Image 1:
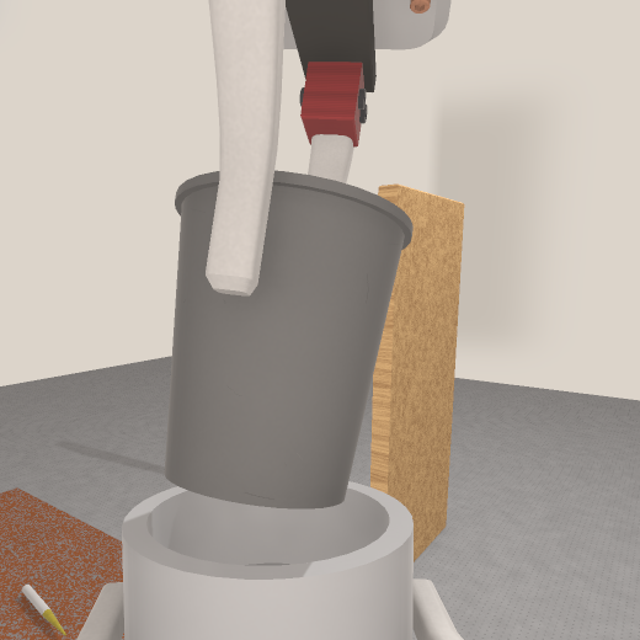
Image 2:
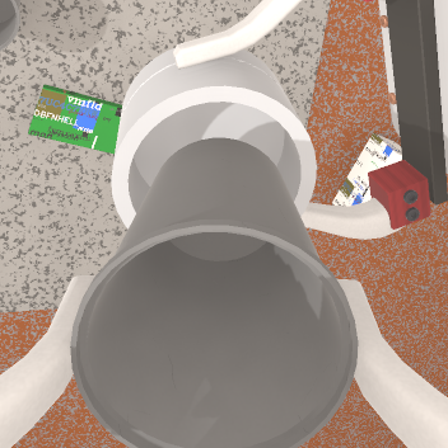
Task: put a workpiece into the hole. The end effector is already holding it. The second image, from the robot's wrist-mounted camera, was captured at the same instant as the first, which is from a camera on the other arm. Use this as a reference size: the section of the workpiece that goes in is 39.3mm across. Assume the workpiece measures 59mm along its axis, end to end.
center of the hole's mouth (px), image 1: (268, 511)
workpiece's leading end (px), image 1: (255, 482)
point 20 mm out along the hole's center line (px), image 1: (268, 421)
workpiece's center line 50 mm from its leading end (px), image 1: (288, 258)
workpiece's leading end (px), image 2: (219, 201)
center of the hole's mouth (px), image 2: (216, 180)
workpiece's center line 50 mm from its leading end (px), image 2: (215, 321)
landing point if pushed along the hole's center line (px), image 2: (217, 189)
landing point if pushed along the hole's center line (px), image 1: (255, 511)
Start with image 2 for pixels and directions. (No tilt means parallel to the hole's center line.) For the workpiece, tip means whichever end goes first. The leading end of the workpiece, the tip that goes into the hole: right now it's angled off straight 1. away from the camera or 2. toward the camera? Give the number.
1
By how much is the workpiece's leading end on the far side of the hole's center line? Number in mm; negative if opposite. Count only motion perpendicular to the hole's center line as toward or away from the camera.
2.9
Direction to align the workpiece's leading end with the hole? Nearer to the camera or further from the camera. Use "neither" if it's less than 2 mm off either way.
nearer
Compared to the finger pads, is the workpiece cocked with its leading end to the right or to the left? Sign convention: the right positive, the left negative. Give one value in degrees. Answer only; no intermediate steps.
0.0
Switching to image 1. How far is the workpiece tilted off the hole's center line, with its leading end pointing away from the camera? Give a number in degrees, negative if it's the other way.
-4.8
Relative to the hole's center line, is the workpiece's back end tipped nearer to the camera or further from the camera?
further
